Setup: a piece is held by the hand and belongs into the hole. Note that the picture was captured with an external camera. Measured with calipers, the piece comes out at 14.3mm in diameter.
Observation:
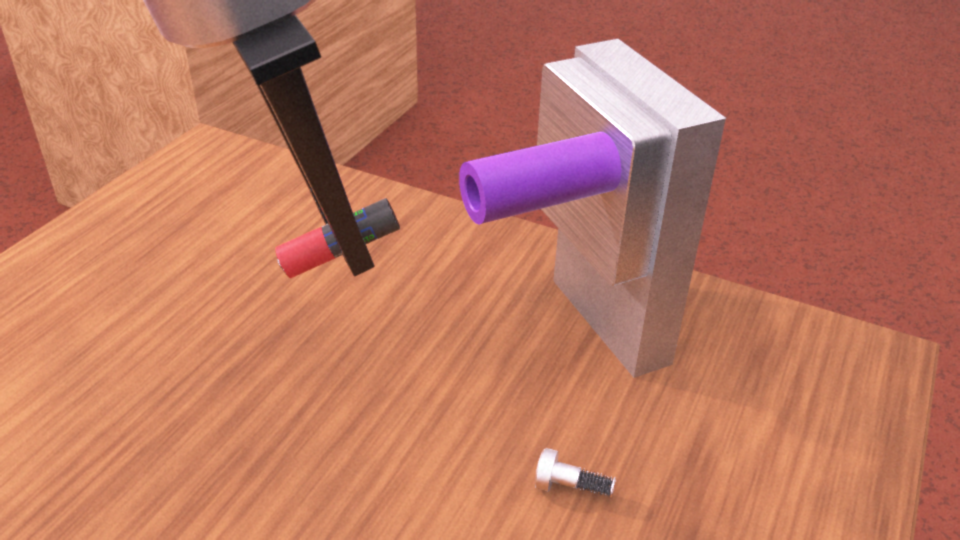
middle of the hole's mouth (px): x=472, y=193
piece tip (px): x=393, y=213
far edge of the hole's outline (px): x=466, y=194
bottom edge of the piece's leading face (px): x=400, y=229
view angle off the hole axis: 69°
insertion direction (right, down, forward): [0.91, -0.25, 0.34]
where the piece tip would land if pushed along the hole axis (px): x=476, y=193
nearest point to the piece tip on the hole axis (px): x=390, y=213
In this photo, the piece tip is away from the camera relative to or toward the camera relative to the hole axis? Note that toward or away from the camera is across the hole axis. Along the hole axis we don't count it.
toward
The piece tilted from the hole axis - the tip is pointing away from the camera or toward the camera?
toward
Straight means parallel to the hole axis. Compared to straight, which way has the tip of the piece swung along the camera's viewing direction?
Toward the camera
